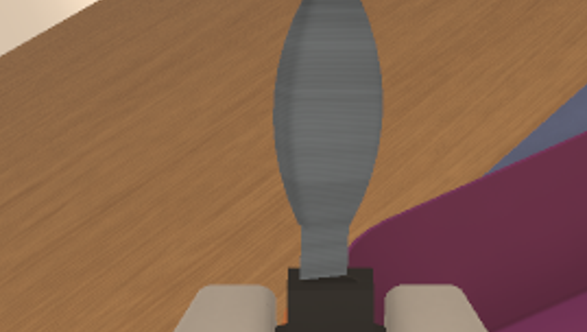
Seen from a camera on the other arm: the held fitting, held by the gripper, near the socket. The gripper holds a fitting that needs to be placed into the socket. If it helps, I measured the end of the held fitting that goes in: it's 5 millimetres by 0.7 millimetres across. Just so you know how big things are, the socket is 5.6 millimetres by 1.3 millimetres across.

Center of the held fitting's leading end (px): (322, 276)
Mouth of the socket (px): (330, 278)
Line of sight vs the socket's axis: 59°
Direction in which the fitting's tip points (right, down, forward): [-0.03, 1.00, 0.01]
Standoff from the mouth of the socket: 1 mm
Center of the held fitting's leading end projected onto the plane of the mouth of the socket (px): (322, 289)

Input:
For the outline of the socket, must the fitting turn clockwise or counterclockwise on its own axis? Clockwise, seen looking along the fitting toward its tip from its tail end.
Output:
Clockwise

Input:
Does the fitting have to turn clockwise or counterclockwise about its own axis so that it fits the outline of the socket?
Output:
Clockwise

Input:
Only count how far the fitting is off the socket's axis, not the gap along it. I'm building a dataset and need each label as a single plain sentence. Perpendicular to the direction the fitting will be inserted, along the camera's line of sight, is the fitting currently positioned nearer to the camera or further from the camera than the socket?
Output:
It is positioned nearer to the camera.

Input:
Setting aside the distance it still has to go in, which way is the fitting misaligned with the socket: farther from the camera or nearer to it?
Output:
Nearer

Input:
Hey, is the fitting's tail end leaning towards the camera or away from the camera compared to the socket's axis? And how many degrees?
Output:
Away, 15°

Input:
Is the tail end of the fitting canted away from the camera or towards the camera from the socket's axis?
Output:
Away

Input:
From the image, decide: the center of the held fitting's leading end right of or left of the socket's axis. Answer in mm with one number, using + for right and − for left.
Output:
-1

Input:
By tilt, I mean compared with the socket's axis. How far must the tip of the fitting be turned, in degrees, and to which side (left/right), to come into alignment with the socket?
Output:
2 degrees, right

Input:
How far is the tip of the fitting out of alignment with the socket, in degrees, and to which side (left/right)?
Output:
2 degrees, left
